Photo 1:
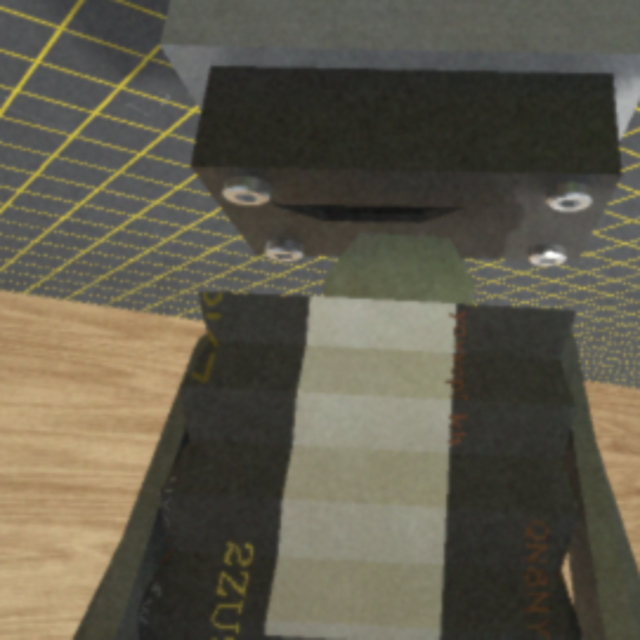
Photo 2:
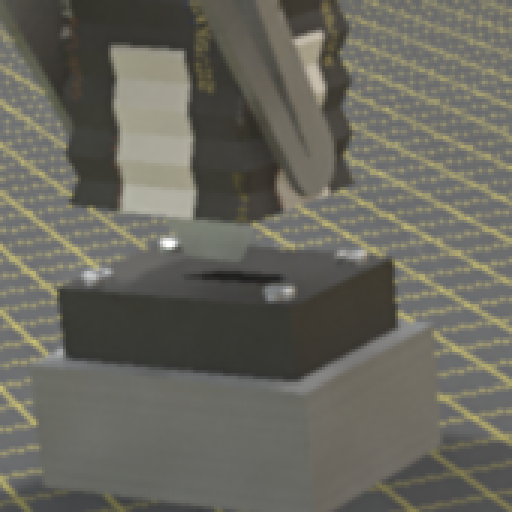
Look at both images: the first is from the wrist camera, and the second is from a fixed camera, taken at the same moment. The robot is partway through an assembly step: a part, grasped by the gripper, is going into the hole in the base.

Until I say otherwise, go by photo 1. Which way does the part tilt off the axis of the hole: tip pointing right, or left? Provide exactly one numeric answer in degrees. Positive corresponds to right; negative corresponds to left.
2
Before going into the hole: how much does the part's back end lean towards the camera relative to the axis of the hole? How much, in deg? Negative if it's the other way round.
-2
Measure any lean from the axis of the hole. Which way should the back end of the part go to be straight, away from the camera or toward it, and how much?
Toward the camera, 2 degrees.
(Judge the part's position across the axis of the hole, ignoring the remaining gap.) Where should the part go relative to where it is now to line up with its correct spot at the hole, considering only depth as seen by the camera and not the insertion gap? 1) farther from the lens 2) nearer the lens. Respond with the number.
1
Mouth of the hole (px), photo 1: (370, 214)
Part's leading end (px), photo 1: (404, 237)
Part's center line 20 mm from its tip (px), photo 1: (390, 403)
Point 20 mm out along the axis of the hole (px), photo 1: (358, 372)
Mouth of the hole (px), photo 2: (243, 277)
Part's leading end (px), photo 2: (216, 258)
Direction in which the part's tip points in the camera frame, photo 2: [0.03, 0.92, 0.39]
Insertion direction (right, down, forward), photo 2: [0.07, 0.91, 0.40]
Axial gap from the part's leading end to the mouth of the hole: 3.5 mm
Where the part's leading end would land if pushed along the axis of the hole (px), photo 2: (218, 277)
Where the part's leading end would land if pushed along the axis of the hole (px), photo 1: (405, 212)
